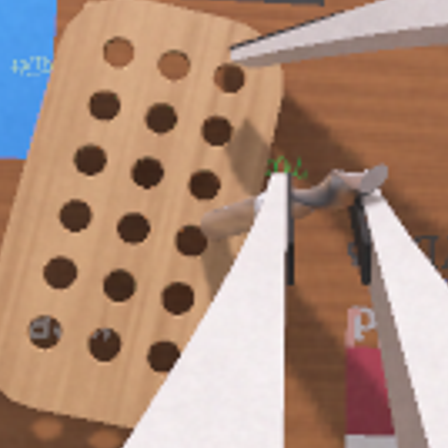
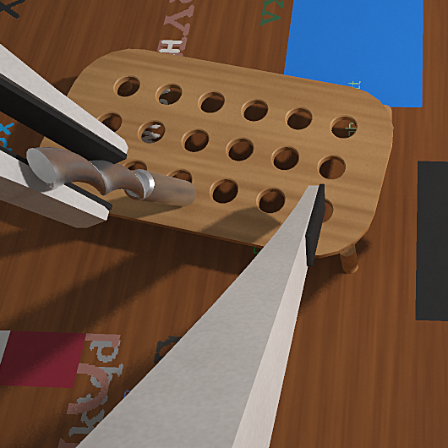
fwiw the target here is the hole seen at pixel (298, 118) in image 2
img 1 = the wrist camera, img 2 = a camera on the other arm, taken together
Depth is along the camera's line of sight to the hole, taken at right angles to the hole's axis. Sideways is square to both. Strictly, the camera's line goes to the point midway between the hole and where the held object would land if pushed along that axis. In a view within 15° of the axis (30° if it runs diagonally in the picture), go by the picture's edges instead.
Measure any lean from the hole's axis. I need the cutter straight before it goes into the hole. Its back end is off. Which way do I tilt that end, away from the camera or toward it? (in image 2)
Away from the camera.

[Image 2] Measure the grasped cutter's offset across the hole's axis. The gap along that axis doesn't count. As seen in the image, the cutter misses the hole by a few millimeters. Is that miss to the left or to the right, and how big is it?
To the left, 41.9 mm

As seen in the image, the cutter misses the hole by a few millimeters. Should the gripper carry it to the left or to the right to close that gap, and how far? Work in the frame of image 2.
To the right, 41.9 mm

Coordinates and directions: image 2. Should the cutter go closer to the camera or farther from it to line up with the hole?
Farther

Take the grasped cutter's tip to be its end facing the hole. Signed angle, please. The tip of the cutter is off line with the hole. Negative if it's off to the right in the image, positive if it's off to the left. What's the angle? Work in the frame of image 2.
-10.0°

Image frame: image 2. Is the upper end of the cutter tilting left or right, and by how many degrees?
Left, 10.0 degrees

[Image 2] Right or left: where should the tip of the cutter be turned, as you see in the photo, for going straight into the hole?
left
